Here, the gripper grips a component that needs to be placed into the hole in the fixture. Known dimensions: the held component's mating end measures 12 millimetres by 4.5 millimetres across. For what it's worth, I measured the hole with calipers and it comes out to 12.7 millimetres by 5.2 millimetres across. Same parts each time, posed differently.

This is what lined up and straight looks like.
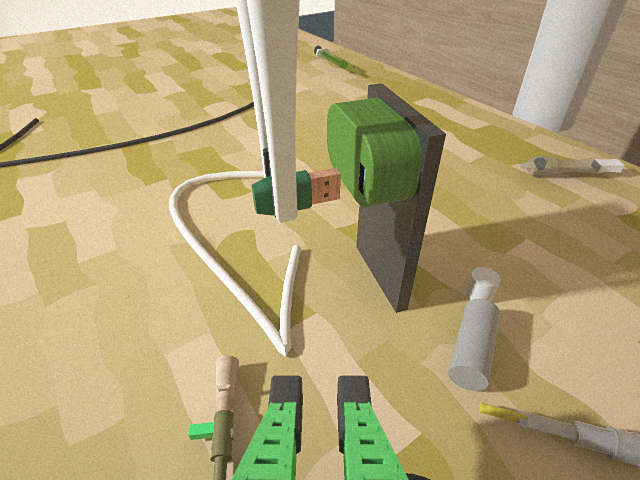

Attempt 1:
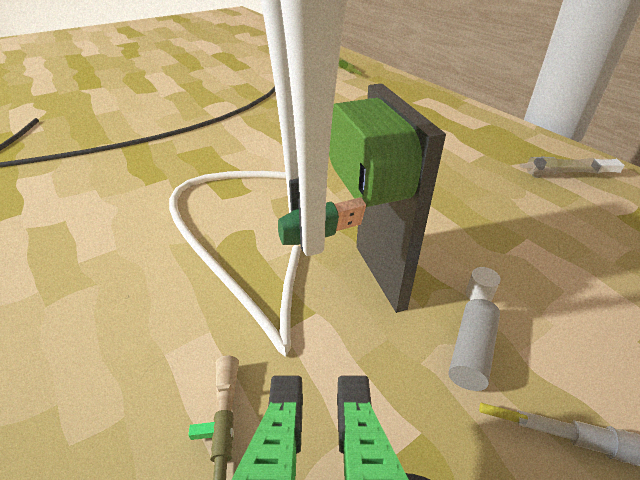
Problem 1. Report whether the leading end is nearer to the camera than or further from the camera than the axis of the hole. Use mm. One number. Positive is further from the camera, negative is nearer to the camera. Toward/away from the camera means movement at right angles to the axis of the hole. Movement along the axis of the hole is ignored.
-2
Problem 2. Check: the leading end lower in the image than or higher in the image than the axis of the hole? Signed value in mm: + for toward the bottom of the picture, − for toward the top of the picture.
12
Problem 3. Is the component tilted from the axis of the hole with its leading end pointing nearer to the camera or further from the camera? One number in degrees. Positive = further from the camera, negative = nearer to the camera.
3

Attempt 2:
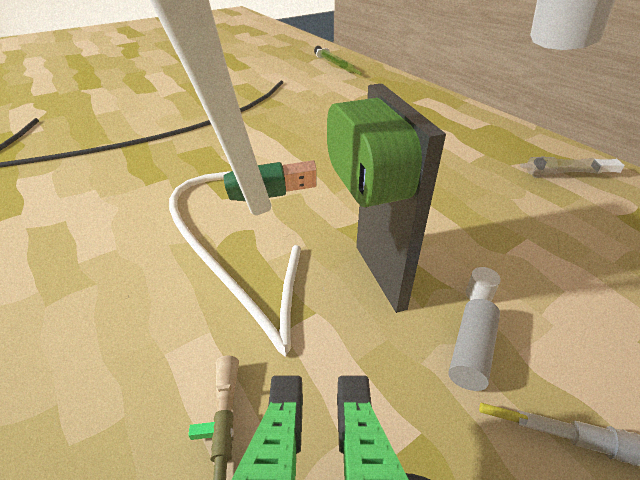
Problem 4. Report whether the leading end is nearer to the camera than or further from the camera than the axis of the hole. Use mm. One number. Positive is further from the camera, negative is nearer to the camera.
-3
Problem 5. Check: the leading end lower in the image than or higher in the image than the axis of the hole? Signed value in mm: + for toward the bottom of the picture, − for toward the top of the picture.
-5
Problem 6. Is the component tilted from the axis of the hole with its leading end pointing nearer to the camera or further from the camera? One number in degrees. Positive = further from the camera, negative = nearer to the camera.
-8

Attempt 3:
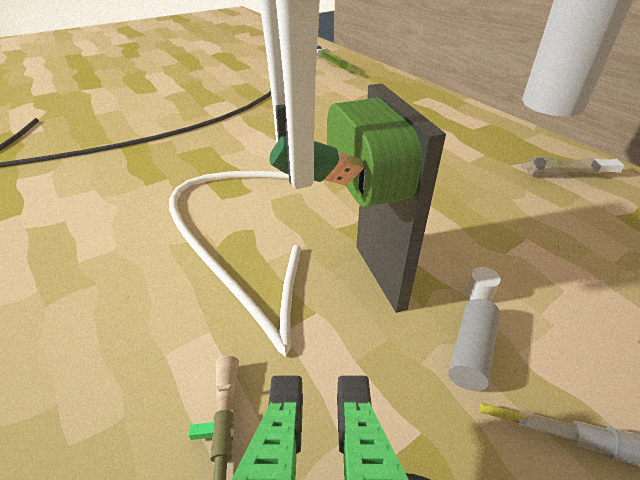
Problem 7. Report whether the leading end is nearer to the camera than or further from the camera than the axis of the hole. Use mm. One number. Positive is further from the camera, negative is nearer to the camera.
-2
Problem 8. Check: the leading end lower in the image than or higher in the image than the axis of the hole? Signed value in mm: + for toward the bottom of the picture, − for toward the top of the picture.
-3
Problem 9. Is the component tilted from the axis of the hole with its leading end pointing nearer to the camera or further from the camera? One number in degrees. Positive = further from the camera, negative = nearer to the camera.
16

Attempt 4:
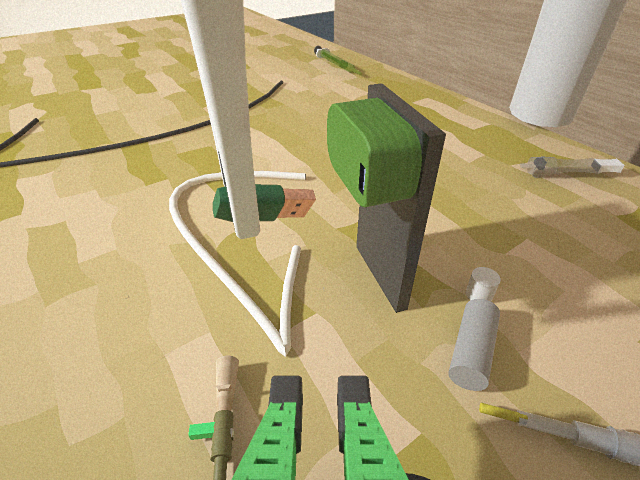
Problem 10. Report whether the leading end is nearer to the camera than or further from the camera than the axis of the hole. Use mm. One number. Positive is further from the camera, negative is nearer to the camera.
-9
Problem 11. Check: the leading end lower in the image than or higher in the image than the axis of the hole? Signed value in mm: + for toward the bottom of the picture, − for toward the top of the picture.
5
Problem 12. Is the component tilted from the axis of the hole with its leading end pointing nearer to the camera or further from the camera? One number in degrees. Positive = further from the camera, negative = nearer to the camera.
13
